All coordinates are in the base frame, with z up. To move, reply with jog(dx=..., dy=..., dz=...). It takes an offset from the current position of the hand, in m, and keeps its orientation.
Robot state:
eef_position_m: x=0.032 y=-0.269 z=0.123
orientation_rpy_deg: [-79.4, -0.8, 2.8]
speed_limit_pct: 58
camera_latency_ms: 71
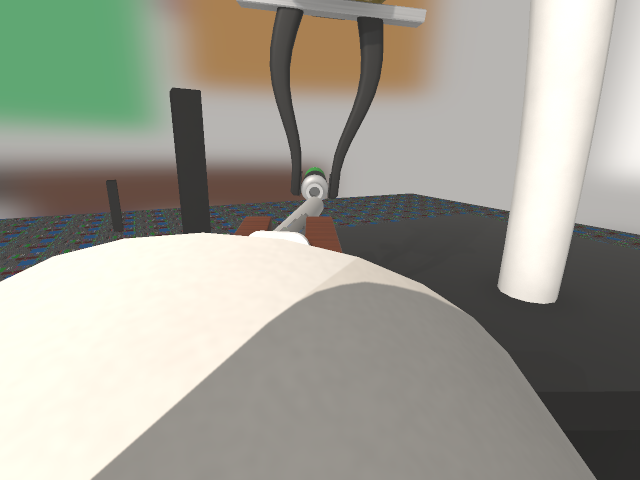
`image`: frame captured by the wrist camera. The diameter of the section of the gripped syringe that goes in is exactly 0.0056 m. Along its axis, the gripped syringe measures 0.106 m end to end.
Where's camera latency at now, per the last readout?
71 ms
